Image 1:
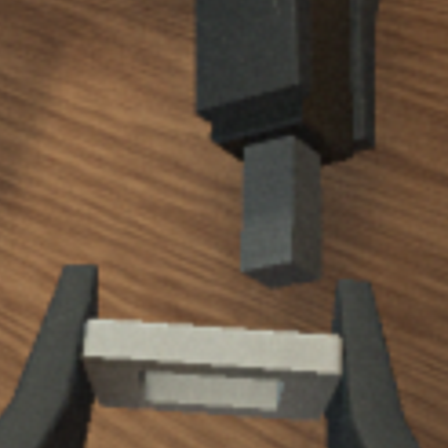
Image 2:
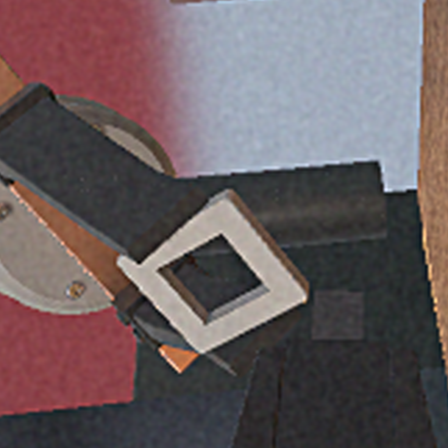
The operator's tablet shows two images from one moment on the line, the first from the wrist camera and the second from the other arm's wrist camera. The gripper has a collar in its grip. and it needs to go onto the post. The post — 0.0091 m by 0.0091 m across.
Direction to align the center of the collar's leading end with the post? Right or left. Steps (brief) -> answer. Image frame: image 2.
Leading end at [213, 280], post at [338, 311]
Gap along the axis ≈ 19.9 mm
Pushed straight on, it lands at [199, 335]
Its miss has a component of 134.1 px left
Scale that way ≈ 5.2 px/mm
Offset = 134.1 / 5.2 = 25.8 mm
Final answer: right
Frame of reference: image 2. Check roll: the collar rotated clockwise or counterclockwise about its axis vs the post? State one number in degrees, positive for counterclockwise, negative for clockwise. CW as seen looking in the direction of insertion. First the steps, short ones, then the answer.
Across its leading end, its midline runs from [169, 230] to [254, 327]
Matched to the post, that would run from [210, 221] to [216, 335]
So it's rolled about 35° clockwise
Final answer: -35
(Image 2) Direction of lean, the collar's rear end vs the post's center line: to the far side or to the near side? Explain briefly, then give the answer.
Leading end at [213, 280]
10 mm back along its center line: [220, 254]
If it were straight, that would be at [219, 256]
The difference has a component of 2.5 px to the near side
At about 3.87 px/mm, that's 2.5 / 3.87 = 0.6 mm
Its rear end leans asin(0.6 / 10) = 3° that way, so its leading end points to the far side
Final answer: near side
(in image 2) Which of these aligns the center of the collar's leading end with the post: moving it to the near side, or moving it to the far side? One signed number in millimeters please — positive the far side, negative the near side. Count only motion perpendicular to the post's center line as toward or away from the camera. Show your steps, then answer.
Image 2: leading end at [213, 280], post at [338, 311]
Image 1: leading end at [213, 356], post at [281, 275]
Let g be the gap along the axis, d the offset away from image 2's camera, and s the offset to the right in image 2
s ≈ -25.8 mm
In image 2 it looks 5.9 mm out along the axis: 0.55 g - 0.83 d - 0.11 s = 5.9
In image 1 it looks 10.0 mm out along the axis: 0.94 g - 0.21 d + 0.26 s = 10.0
Solving: g = 19.9 mm, d = 9.5 mm
Final answer: -9.5
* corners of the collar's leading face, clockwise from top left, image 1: [85, 317], [344, 335], [320, 389], [102, 374]
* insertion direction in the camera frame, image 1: [0.01, -0.86, 0.52]
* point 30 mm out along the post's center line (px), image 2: [340, 235]
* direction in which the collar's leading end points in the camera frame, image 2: [-0.01, 0.48, -0.87]
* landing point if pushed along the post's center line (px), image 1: [219, 207]
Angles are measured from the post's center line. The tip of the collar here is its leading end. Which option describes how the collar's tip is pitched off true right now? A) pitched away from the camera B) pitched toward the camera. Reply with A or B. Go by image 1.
B
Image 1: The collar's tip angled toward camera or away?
toward
